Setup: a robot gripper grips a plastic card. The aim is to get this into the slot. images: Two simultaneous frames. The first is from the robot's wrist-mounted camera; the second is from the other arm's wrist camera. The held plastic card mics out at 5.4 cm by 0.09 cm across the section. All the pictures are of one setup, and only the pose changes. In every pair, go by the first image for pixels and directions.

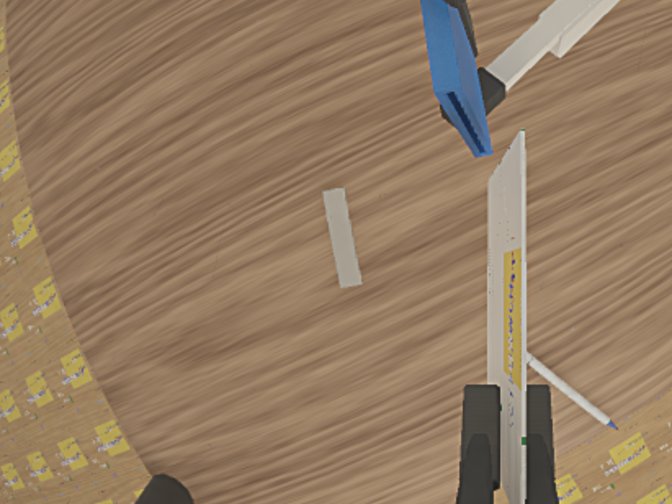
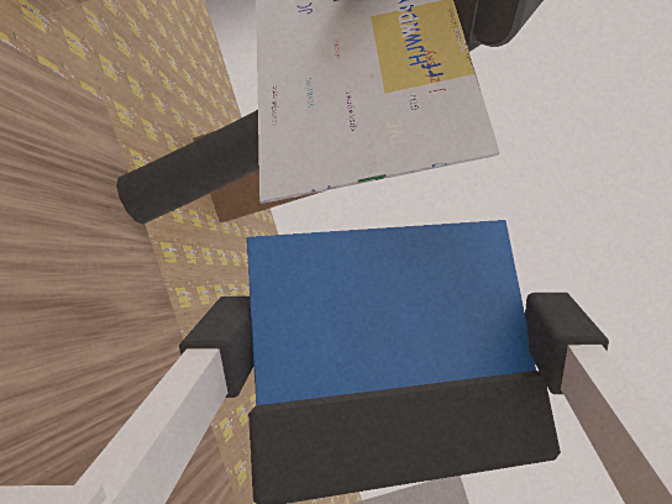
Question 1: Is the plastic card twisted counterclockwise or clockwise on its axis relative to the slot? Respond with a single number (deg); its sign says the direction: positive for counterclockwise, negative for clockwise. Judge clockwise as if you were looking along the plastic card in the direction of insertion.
-14.4

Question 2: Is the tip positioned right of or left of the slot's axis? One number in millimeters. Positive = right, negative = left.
7.1

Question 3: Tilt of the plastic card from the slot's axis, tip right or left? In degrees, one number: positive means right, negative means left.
11.0

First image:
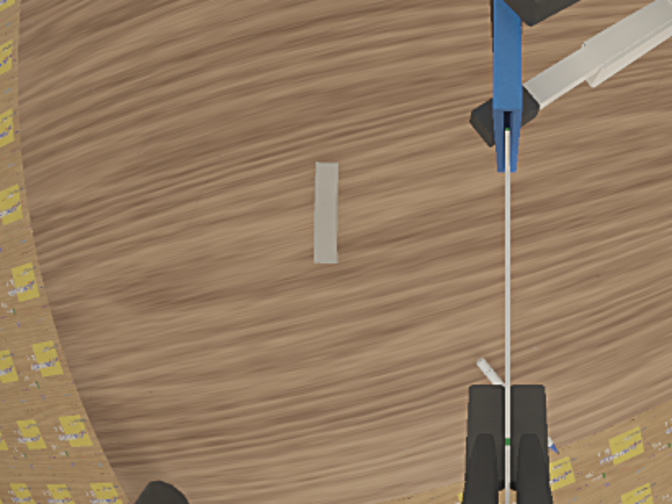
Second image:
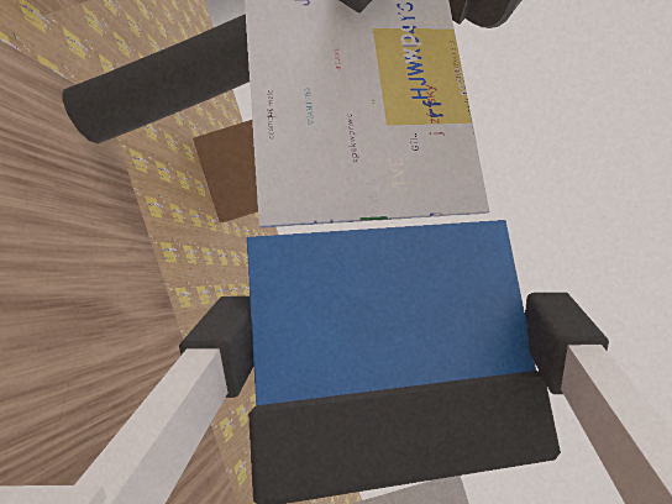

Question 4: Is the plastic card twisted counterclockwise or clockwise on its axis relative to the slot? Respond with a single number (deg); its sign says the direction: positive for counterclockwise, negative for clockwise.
0.0

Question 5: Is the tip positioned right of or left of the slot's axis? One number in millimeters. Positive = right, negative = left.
0.0

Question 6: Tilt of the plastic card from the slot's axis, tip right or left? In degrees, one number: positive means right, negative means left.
0.0

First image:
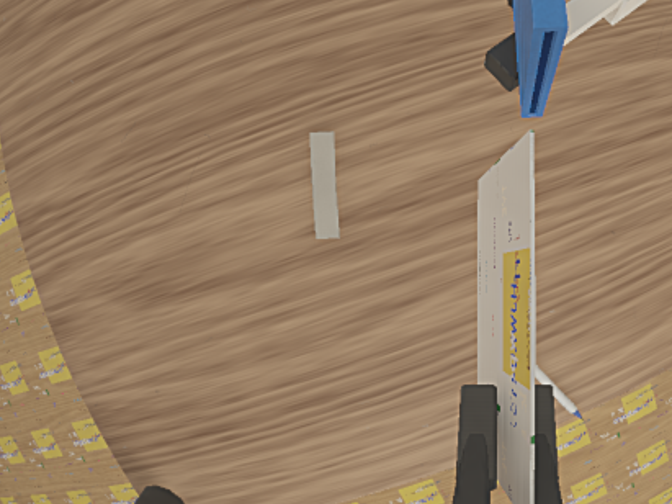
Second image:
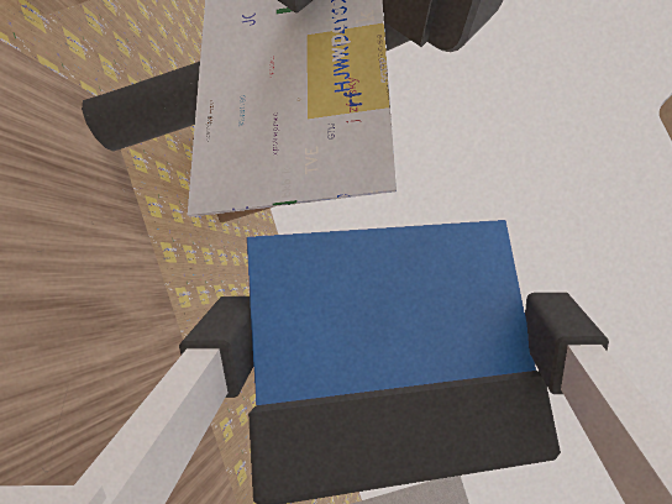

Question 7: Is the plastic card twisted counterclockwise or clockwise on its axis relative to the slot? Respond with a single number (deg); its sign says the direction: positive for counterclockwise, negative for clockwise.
-14.6

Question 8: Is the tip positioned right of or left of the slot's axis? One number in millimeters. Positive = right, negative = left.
-10.8

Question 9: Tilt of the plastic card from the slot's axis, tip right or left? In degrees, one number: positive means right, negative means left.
3.5

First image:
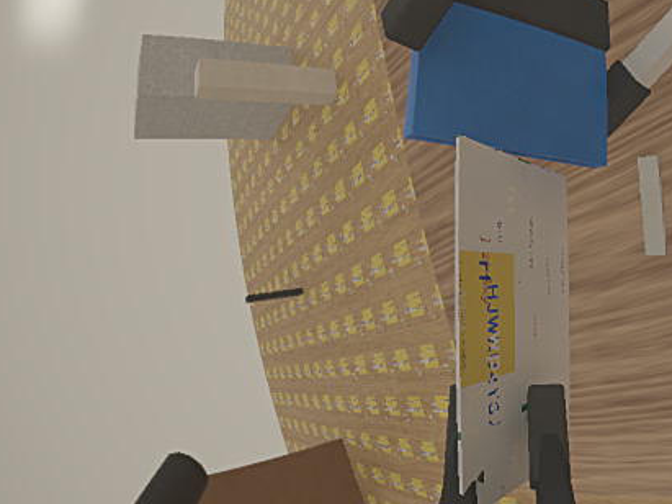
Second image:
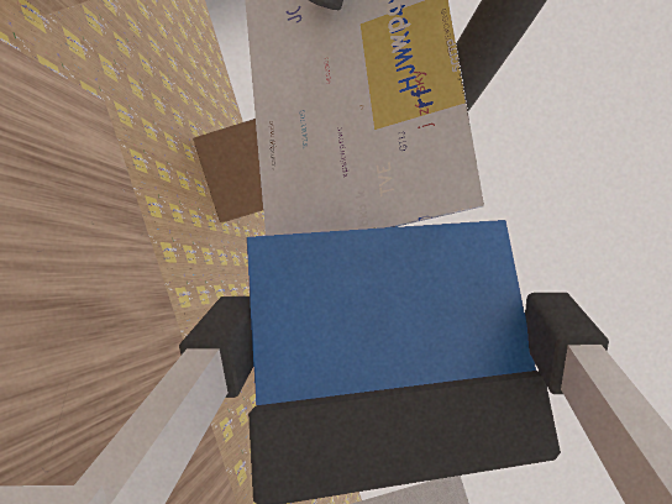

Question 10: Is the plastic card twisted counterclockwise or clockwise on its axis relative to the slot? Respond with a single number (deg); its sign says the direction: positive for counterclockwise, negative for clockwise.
-26.0

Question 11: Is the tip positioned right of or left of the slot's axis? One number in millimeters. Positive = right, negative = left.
1.2

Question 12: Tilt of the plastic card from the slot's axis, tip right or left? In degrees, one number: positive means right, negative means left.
-2.6

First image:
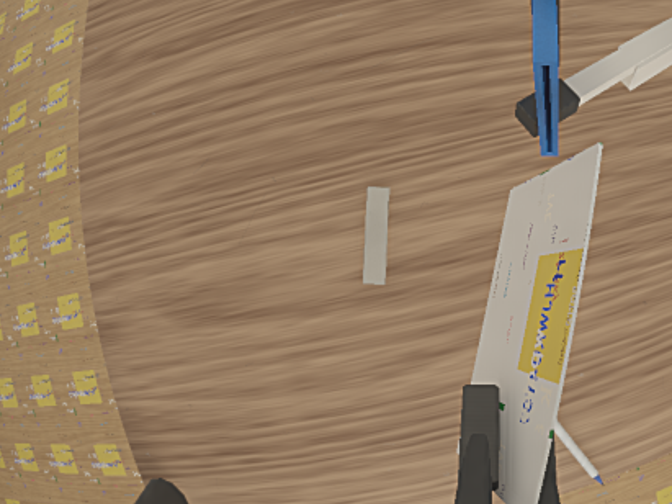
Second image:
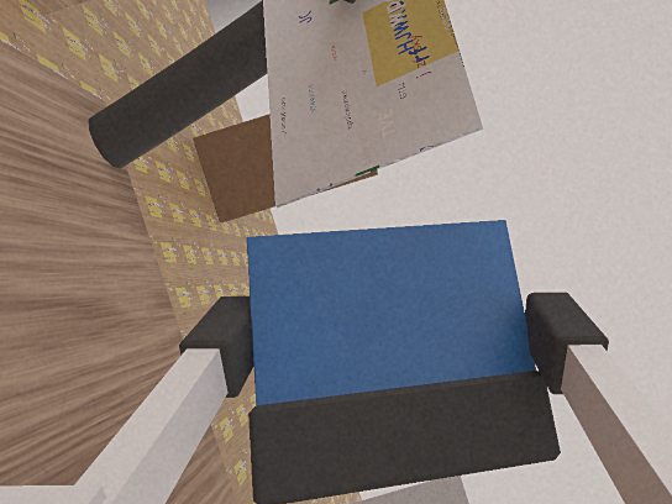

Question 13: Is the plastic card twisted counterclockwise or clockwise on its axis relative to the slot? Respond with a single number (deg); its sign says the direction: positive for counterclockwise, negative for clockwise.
-27.6

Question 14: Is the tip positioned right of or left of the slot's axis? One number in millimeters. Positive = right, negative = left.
0.0

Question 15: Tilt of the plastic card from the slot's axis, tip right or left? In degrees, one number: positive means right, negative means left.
9.9
